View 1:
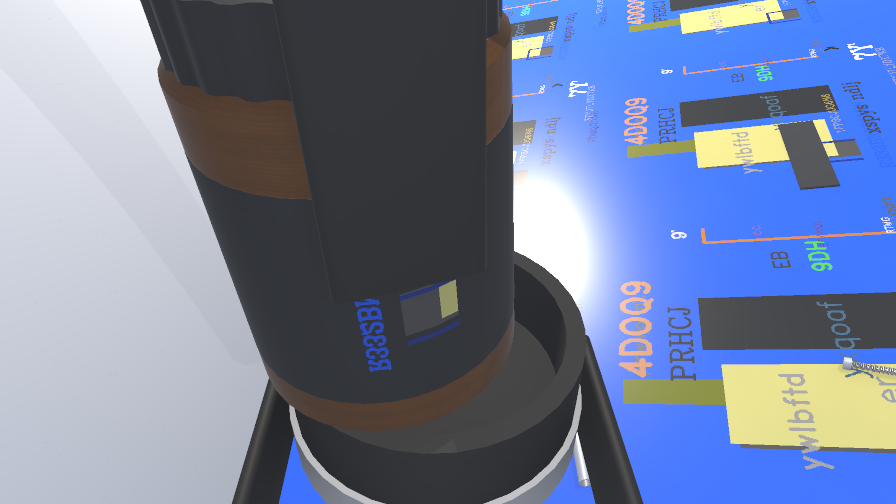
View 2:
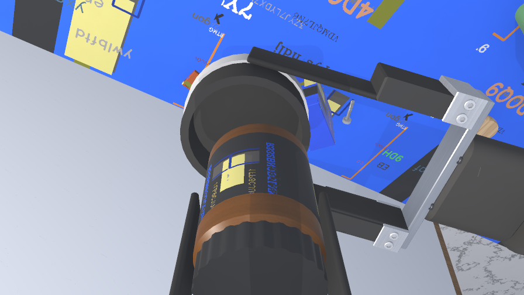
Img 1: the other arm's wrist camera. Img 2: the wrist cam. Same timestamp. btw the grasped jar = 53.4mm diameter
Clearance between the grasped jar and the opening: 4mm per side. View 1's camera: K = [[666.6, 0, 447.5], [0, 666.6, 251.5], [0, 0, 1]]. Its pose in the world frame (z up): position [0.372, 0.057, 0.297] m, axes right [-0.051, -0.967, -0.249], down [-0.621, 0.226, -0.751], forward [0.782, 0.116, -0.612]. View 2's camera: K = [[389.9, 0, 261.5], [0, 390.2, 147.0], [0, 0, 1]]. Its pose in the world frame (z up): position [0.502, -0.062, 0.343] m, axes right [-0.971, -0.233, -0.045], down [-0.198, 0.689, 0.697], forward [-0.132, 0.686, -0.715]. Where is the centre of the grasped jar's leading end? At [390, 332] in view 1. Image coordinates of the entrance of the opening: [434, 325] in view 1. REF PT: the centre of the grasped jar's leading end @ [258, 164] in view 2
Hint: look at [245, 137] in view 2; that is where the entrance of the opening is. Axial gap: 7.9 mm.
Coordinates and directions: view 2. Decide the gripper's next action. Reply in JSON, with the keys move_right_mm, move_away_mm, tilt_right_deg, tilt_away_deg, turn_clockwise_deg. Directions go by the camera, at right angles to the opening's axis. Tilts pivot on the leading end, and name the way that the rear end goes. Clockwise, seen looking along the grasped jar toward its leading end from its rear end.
{"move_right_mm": -7.3, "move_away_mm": -11.7, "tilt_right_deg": 0, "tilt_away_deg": -4, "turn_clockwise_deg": 0}
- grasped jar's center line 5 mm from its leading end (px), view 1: [387, 315]
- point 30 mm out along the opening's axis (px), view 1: [433, 221]
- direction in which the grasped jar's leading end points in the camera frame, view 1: [0.07, 0.77, 0.64]
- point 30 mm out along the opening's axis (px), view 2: [244, 168]
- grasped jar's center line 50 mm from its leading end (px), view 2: [259, 233]
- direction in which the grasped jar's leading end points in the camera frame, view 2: [-0.01, -0.56, 0.83]
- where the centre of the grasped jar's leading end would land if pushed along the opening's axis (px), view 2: [258, 156]
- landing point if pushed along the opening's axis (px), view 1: [392, 357]
